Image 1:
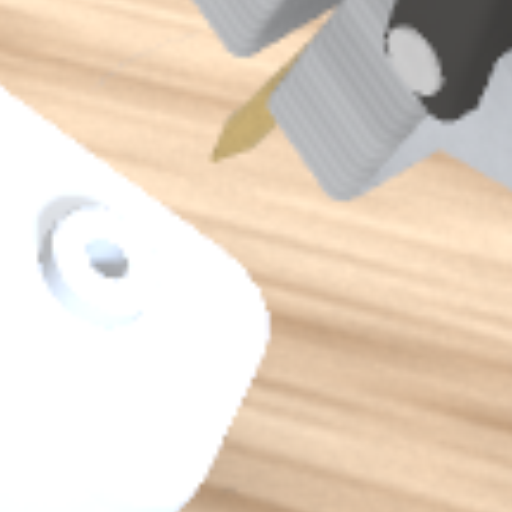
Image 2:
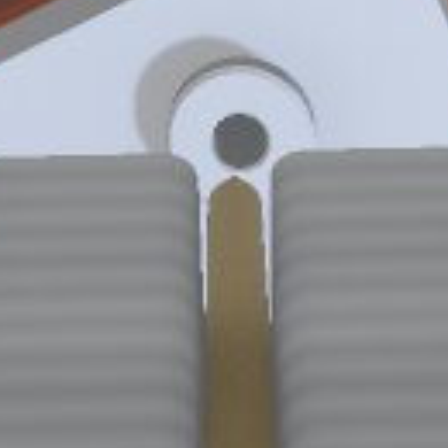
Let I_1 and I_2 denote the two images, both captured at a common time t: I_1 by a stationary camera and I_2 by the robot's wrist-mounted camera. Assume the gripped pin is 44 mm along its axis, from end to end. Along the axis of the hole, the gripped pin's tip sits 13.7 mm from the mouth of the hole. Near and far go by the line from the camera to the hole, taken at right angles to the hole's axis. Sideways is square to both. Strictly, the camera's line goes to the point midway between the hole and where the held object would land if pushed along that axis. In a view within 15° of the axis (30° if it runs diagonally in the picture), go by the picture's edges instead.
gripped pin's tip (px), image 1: [212, 160]
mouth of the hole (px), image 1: [108, 256]
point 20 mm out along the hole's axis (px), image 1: [232, 115]
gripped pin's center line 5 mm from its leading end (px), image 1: [246, 128]
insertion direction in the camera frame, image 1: [-0.39, 0.66, 0.65]
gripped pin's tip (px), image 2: [234, 179]
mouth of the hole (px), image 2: [239, 142]
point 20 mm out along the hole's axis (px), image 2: [216, 247]
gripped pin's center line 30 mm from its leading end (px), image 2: [240, 419]
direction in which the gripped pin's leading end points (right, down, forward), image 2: [-0.02, -0.44, 0.90]
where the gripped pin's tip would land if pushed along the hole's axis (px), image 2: [247, 114]
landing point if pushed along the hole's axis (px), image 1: [128, 255]
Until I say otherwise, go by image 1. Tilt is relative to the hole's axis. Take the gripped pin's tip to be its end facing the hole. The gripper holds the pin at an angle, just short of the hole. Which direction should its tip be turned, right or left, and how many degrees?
Right, 3 degrees
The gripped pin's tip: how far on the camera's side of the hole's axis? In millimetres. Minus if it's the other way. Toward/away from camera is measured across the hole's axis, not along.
-1.5
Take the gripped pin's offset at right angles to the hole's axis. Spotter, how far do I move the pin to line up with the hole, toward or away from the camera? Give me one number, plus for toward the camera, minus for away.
+1.5 mm
